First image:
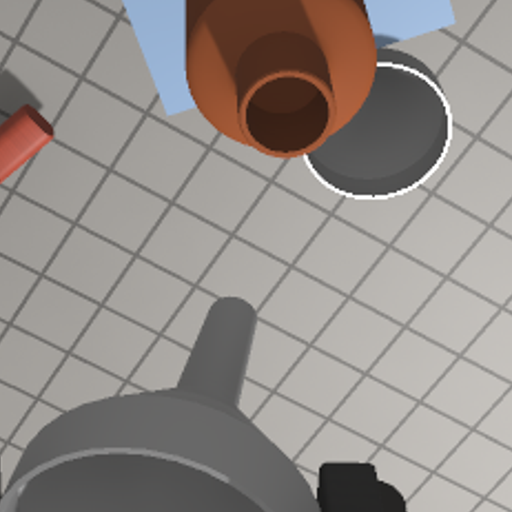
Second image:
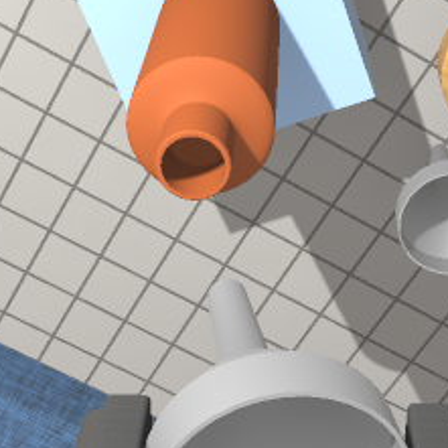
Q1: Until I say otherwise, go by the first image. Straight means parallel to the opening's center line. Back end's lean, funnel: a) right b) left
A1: b

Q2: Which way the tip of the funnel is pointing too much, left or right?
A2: It points too much to the right.

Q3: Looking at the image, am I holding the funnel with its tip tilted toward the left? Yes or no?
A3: No

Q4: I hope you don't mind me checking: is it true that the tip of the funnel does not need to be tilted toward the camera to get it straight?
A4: No

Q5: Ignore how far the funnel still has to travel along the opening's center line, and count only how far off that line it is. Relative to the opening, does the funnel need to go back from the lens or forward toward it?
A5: Forward toward the lens, 1.8 mm.

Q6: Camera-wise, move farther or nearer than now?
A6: Nearer

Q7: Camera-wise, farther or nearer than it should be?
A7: Farther

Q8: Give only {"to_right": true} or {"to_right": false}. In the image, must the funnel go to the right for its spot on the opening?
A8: {"to_right": true}
